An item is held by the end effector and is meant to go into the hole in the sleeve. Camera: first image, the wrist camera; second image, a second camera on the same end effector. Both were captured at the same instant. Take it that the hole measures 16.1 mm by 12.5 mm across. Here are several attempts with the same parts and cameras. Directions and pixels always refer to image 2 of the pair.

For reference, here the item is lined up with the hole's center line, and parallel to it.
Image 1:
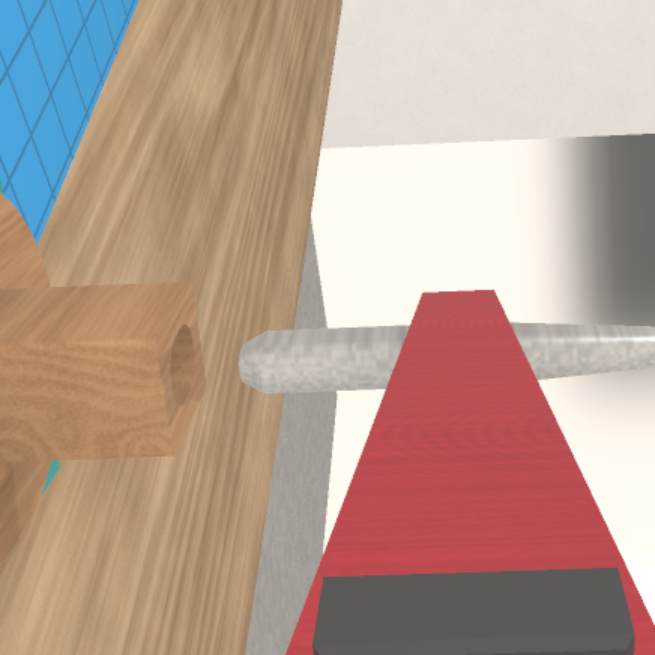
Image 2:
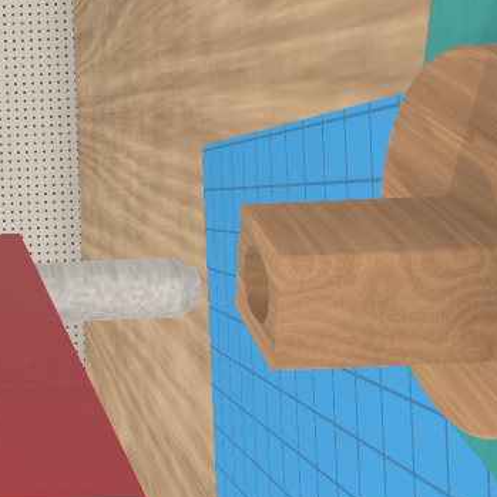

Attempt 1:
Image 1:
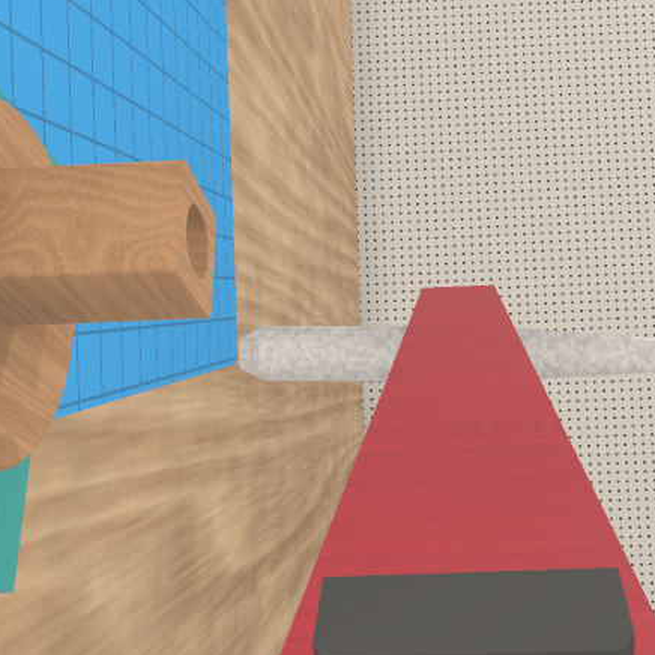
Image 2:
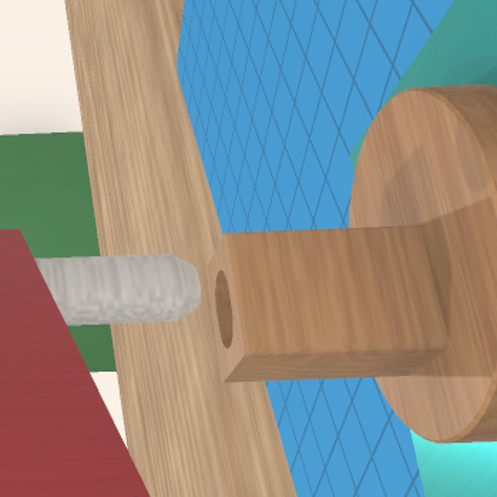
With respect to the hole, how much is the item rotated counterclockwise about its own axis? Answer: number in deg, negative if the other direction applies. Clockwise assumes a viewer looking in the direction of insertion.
13.5

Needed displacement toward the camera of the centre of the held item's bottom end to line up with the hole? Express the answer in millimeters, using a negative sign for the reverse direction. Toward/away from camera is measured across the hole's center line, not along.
-23

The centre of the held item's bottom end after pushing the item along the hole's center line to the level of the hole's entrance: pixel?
(252, 284)

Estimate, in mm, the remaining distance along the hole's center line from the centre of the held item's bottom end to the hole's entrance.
10 mm
